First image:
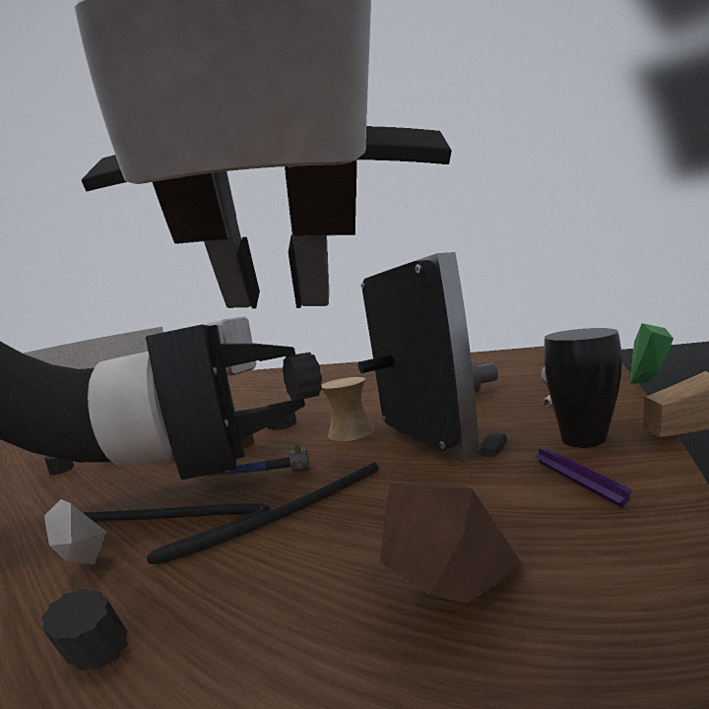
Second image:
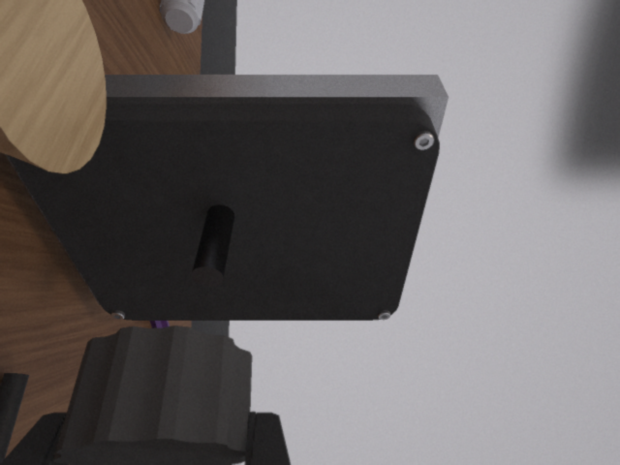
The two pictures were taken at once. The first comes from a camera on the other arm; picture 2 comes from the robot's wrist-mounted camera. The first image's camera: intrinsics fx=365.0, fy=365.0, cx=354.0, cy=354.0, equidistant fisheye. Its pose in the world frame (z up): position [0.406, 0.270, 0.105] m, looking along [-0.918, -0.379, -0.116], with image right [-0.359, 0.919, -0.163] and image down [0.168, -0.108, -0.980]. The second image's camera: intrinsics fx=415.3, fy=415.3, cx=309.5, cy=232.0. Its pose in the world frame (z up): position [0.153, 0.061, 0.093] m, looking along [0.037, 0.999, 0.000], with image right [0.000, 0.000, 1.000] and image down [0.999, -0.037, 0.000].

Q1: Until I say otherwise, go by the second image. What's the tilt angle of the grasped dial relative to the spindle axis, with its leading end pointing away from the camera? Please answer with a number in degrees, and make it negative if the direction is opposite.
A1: -6
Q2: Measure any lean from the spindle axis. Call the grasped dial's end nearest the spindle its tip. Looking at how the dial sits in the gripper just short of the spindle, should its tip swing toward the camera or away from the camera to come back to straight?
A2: Its tip should swing 6° away from the camera.
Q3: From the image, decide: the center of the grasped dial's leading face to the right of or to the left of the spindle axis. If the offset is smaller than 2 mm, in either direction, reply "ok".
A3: left
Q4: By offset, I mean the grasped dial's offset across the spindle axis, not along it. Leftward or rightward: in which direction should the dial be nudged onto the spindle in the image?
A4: Rightward
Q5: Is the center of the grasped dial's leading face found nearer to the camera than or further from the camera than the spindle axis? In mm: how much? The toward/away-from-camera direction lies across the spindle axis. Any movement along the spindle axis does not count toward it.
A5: nearer, 12.8 mm
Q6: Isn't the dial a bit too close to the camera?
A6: Yes
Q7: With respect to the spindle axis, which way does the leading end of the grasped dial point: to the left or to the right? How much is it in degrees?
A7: left, 5 deg
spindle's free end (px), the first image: (360, 367)
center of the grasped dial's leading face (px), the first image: (313, 374)
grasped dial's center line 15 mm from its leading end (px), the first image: (293, 377)
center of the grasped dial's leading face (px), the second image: (171, 360)
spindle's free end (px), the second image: (207, 277)
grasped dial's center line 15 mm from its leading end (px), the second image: (158, 442)
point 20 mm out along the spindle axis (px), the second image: (193, 342)
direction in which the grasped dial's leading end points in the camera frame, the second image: [-0.05, -0.79, 0.61]
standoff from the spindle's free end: 31.5 mm
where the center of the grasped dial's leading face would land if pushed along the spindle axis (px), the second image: (200, 244)
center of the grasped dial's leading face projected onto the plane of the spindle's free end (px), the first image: (353, 365)
